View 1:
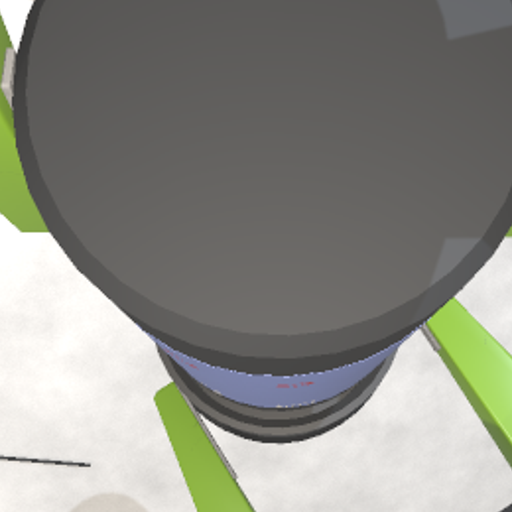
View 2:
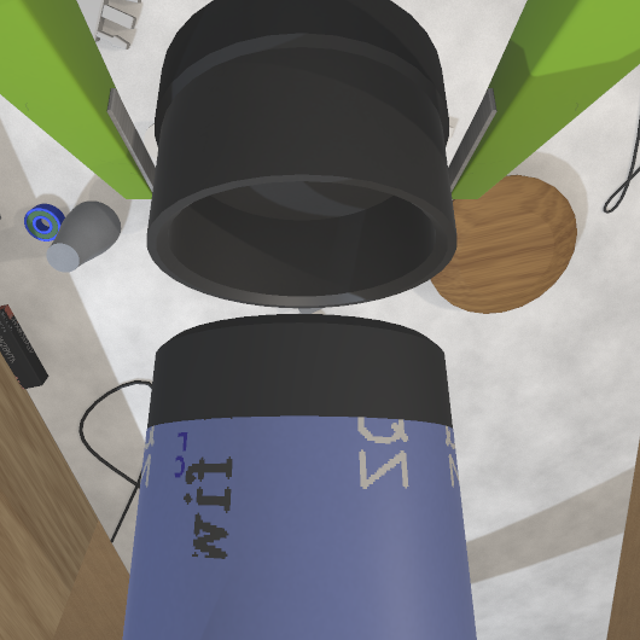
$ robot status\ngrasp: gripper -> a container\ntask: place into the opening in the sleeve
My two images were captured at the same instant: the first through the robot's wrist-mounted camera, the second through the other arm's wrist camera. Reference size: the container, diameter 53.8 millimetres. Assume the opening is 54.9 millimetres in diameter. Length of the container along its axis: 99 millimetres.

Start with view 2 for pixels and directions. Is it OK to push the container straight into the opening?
Yes. It's lined up and straight, so guide it straight in.
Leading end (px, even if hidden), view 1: (278, 290)
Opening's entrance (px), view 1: (277, 307)
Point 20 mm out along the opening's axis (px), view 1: (277, 291)
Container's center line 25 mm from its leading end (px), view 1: (278, 263)
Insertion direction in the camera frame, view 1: [-0.02, 0.10, 0.99]
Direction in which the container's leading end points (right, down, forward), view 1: [-0.02, 0.10, 0.99]
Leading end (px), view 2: (300, 353)
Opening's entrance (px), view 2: (301, 260)
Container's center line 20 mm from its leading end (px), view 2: (300, 463)
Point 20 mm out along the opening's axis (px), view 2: (301, 354)
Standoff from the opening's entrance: 20 mm
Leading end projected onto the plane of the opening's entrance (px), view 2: (300, 260)
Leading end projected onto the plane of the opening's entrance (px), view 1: (278, 306)
